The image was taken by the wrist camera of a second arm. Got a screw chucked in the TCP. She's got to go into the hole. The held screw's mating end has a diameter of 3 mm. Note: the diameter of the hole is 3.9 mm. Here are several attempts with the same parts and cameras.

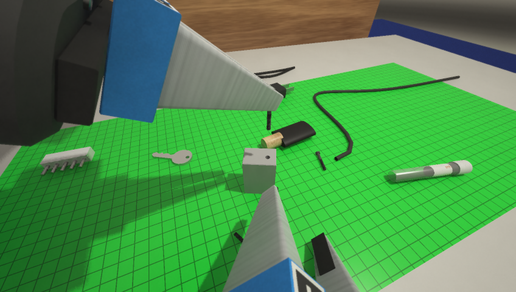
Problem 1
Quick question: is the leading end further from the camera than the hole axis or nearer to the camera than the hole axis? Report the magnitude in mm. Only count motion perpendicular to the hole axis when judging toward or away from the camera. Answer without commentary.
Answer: 0.0 mm
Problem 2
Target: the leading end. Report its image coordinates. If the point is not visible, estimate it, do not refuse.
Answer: [268, 129]

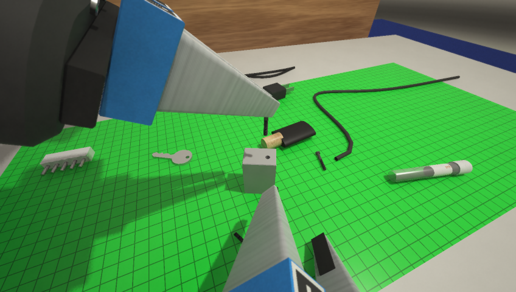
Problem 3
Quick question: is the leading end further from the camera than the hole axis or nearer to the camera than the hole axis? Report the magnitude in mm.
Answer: nearer, 1.0 mm
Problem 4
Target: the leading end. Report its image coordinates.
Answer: [265, 134]

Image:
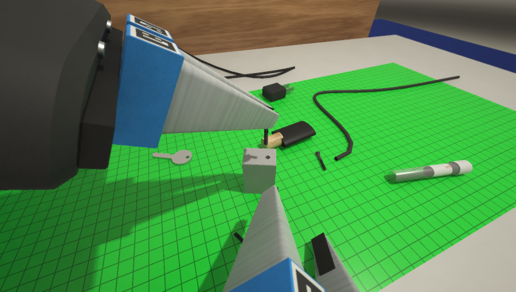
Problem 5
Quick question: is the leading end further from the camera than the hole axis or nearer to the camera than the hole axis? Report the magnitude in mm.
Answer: nearer, 2.1 mm
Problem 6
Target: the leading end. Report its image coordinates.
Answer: [265, 143]

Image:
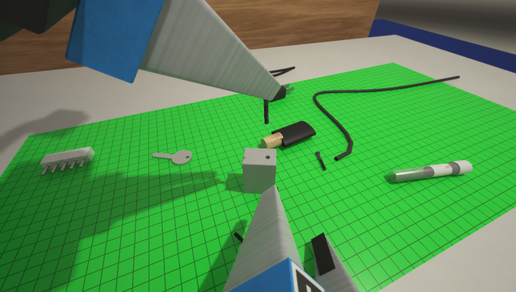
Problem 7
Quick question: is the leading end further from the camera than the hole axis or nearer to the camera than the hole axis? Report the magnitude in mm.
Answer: nearer, 4.4 mm
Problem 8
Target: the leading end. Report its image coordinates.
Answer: [266, 123]
